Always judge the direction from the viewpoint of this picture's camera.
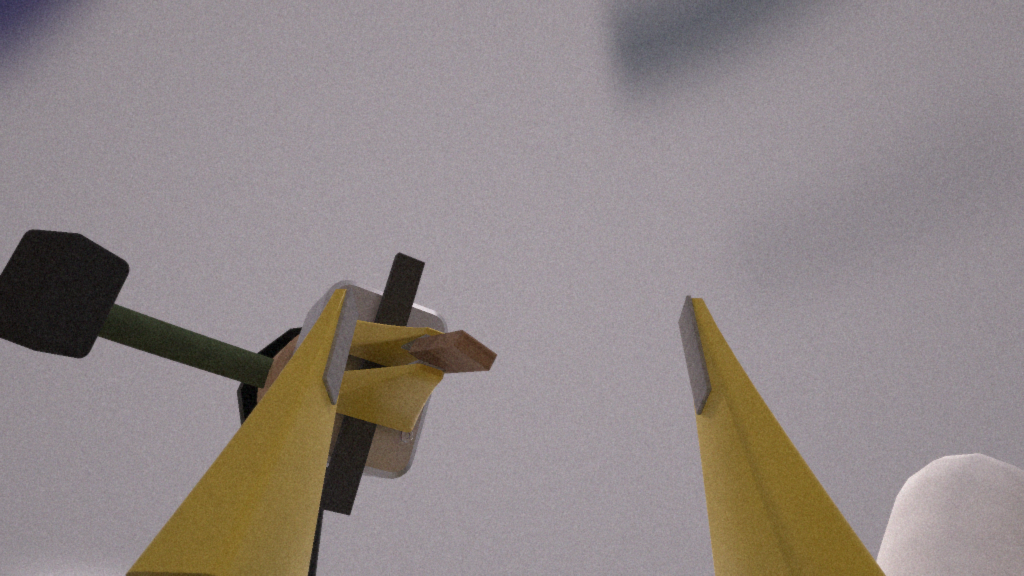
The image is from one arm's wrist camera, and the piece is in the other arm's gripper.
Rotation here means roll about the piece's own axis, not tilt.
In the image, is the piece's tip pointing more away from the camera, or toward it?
toward
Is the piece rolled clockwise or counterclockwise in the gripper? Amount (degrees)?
clockwise, 13.8°
